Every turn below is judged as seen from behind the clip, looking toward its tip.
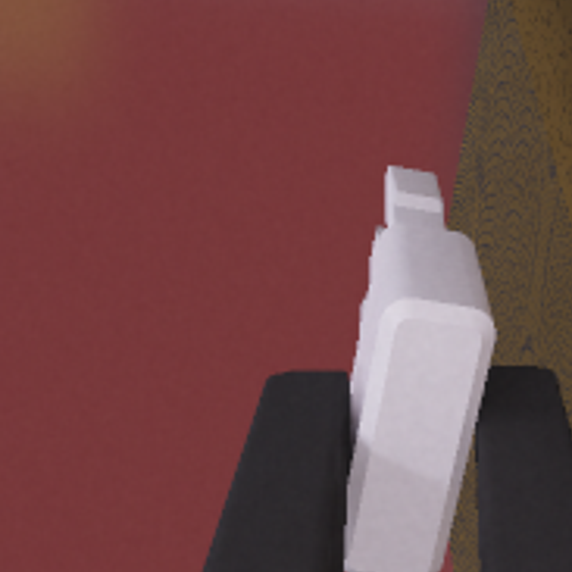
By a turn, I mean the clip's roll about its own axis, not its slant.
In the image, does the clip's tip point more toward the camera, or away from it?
Away
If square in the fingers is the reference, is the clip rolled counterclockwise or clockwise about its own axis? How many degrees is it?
Clockwise, 13°
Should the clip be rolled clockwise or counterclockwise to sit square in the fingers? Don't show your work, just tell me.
Counterclockwise
